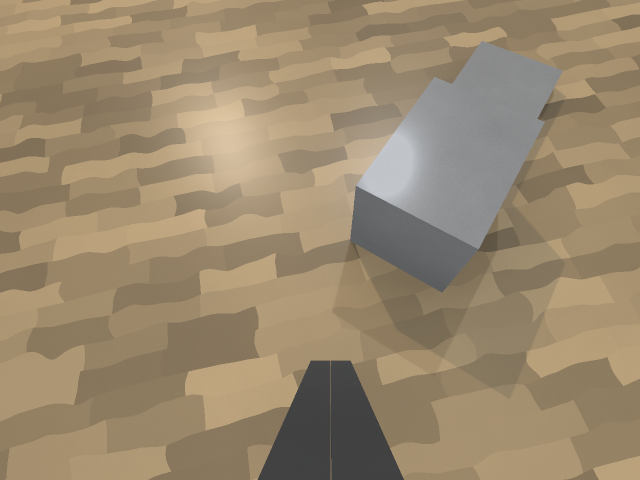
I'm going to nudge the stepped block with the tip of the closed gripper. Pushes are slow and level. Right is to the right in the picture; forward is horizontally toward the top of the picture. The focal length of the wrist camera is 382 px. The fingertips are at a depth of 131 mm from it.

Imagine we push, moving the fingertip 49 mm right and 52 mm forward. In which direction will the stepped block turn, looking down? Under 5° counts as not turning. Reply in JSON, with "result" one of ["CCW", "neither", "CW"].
{"result": "CCW"}

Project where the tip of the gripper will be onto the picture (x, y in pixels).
(451, 230)

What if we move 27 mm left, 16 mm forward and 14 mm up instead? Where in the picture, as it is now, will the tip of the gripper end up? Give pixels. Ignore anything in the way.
(249, 309)

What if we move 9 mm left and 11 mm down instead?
(306, 371)
